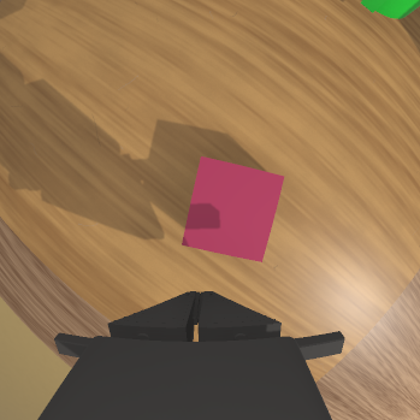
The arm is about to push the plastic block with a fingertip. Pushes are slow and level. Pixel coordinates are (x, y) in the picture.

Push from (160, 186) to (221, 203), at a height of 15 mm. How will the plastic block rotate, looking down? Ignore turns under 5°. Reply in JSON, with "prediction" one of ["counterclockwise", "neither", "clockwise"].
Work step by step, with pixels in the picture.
In the picture, it goes mostly right.
The center of mass is at (230, 206).
The push's line passes through the center of mass.
Pushing right, through the center of mass, slides it with almost no turn.
Answer: {"prediction": "neither"}
